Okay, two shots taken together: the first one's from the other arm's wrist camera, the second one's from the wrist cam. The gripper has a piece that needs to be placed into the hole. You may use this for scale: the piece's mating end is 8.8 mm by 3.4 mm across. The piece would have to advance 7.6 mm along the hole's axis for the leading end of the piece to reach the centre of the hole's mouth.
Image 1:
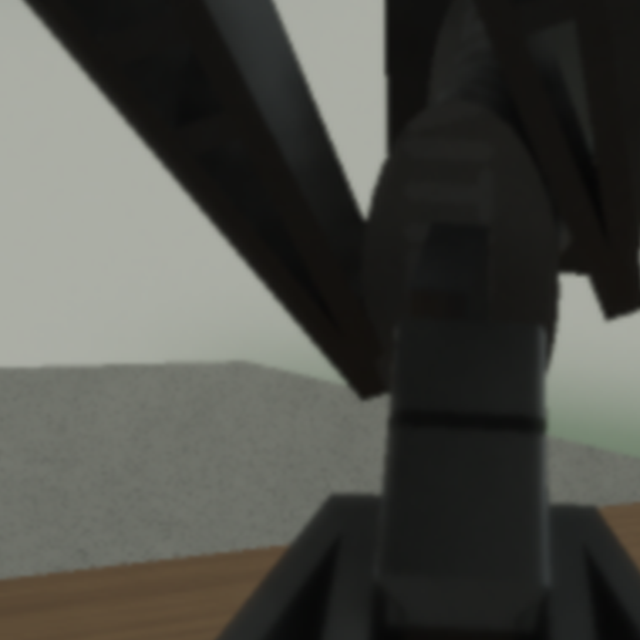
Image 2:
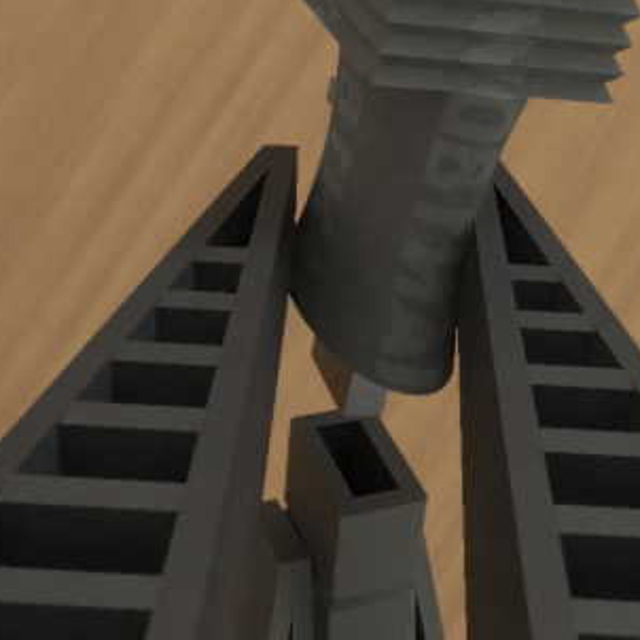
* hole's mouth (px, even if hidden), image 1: (465, 425)
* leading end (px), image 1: (438, 355)
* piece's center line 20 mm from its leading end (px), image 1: (489, 198)
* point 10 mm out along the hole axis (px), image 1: (468, 332)
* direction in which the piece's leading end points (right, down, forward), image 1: [-0.17, 0.56, -0.81]
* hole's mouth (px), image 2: (356, 457)
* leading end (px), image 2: (344, 386)
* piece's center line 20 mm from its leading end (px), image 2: (399, 171)
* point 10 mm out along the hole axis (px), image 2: (367, 361)
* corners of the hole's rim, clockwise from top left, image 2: (315, 427), (359, 419), (400, 488), (354, 498)
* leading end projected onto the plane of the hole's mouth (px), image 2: (337, 459)
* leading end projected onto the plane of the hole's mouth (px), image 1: (434, 427)

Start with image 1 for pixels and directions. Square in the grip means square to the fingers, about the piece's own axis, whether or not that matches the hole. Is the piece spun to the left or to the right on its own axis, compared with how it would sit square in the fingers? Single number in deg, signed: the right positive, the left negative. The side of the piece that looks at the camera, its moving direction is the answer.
20.8

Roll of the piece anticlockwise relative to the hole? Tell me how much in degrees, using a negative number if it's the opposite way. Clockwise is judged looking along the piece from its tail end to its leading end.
-2.6

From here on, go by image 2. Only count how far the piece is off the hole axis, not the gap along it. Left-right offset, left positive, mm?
1.6 mm

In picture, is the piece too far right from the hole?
No
